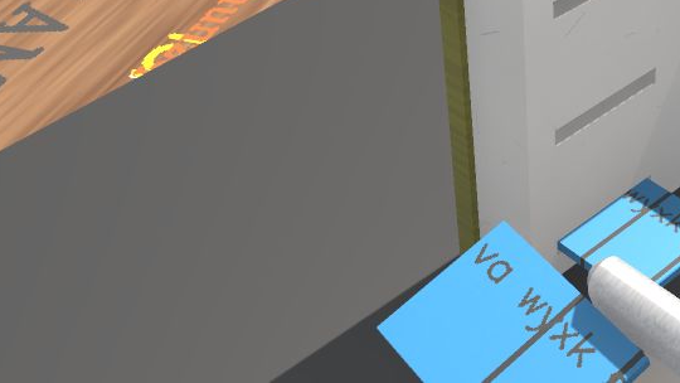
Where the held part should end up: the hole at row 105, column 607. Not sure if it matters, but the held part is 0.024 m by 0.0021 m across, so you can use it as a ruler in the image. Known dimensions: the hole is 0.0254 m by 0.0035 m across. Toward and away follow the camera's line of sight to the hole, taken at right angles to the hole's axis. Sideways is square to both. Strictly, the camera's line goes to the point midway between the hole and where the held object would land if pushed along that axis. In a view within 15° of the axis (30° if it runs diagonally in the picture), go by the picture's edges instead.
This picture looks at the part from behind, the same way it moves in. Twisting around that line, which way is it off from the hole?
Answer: Counterclockwise.
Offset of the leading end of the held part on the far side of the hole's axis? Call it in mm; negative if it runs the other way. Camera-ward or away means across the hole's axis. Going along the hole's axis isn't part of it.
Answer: -25.6
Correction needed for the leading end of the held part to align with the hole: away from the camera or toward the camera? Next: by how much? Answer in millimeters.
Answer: Away, 25.6 mm
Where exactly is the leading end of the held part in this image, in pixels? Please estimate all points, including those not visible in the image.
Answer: (442, 275)
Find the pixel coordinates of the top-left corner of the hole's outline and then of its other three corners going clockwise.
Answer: (555, 130), (655, 67), (655, 82), (555, 146)
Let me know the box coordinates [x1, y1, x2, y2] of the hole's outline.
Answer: [555, 67, 655, 146]
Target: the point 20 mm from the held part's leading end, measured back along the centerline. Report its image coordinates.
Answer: (527, 364)
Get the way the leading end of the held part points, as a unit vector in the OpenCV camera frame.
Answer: [-0.65, -0.49, 0.58]
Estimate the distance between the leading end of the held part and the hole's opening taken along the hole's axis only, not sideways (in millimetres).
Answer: 8.9 mm
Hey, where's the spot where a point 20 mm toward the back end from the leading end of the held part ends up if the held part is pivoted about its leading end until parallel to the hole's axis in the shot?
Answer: (537, 349)
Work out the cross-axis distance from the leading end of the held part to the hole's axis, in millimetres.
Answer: 44.8 mm
